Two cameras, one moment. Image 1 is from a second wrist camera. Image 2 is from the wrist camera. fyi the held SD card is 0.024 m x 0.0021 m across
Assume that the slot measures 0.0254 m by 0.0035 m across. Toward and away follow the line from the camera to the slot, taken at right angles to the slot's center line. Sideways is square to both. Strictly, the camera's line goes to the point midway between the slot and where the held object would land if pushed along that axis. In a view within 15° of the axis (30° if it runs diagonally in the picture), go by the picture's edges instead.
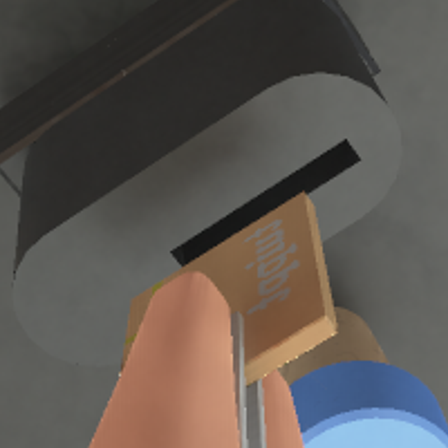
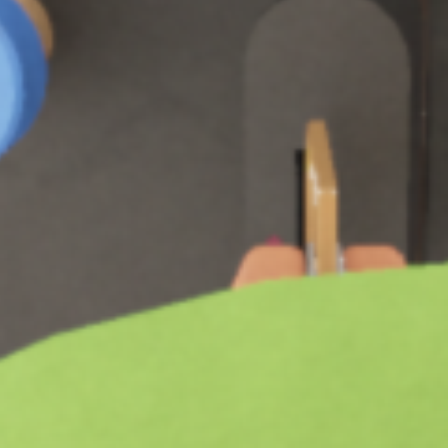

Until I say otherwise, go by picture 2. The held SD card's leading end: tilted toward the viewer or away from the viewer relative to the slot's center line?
Away
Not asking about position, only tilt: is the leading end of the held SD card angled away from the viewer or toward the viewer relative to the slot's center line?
Away
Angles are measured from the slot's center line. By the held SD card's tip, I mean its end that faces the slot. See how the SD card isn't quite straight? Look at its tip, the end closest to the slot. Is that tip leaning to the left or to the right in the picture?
Left
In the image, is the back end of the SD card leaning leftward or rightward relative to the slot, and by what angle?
Rightward, 8°
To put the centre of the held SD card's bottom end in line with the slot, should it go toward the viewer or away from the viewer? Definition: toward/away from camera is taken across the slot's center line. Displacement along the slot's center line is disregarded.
Away
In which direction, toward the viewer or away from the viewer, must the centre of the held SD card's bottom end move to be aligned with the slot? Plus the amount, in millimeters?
6.2 mm away
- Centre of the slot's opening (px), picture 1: (264, 206)
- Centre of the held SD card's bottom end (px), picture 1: (221, 252)
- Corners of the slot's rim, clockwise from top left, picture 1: (169, 251), (346, 138), (361, 160), (185, 272)
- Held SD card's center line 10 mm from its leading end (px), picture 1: (221, 289)
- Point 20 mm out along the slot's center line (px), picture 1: (289, 294)
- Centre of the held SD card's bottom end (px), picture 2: (315, 216)
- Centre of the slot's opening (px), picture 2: (309, 244)
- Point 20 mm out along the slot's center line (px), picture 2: (289, 296)
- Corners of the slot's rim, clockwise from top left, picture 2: (295, 149), (322, 150), (322, 336), (295, 335)
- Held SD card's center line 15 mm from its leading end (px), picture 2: (319, 251)
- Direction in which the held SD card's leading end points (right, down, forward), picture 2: [-0.02, -0.28, 0.96]
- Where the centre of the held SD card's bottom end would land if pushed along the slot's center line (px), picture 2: (321, 200)
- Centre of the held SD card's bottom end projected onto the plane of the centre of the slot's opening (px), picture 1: (215, 223)
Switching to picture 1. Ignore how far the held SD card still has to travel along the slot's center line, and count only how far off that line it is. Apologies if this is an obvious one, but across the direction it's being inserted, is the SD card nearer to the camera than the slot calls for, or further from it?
further
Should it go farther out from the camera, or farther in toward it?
Farther in toward the camera, 0.8 mm.
